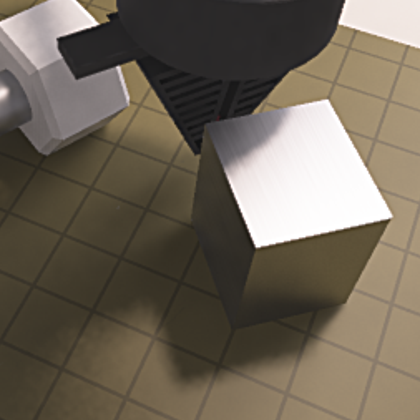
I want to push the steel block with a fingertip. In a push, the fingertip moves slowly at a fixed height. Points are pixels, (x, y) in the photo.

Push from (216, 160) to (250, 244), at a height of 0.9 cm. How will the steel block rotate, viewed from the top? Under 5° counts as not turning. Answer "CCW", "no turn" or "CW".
CCW
